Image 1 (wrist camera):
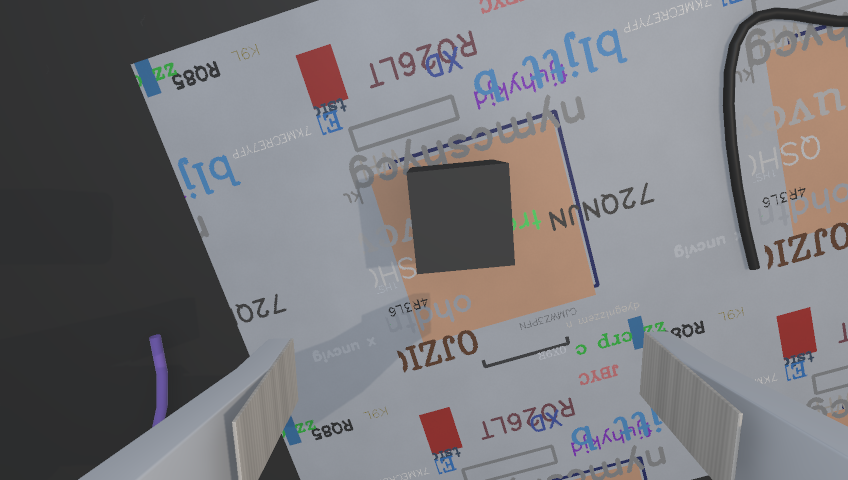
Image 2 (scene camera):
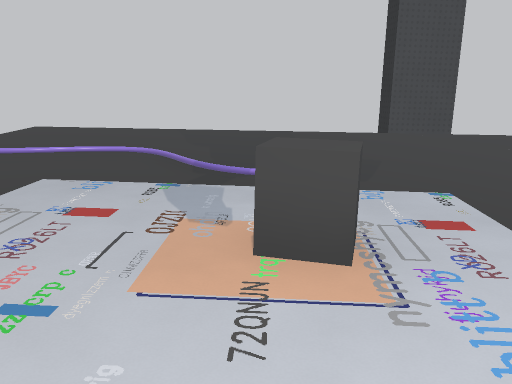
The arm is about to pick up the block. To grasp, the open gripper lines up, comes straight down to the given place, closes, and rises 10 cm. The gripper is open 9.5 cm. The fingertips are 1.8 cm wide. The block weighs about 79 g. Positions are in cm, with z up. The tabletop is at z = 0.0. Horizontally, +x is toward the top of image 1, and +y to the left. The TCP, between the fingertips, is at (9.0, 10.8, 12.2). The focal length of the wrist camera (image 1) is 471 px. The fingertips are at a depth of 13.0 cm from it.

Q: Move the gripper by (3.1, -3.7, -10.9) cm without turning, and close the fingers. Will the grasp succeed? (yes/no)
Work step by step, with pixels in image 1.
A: Open fingertips: (428, 207) and (623, 202)
Their height above the table: 1.3 cm
Way in: a finger hits the block at (427, 239).
Answer: no
